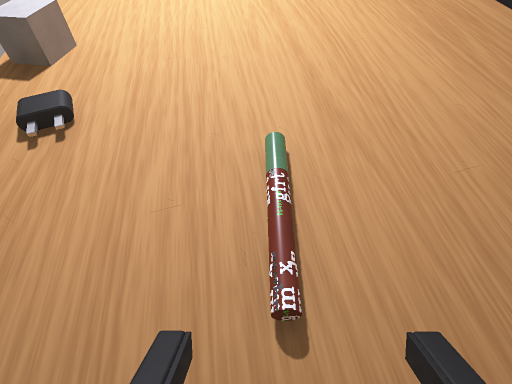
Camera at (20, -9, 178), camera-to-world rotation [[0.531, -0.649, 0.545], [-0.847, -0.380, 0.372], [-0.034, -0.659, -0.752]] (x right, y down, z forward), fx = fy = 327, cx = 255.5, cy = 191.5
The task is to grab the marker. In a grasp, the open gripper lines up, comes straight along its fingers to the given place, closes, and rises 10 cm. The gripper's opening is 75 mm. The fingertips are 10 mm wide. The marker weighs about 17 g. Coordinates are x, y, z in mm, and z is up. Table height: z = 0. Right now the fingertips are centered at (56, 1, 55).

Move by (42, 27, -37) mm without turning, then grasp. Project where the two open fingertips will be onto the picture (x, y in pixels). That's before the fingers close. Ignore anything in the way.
(215, 267) and (354, 266)

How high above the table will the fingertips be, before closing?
17 mm

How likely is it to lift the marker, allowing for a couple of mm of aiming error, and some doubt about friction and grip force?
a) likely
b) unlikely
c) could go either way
c
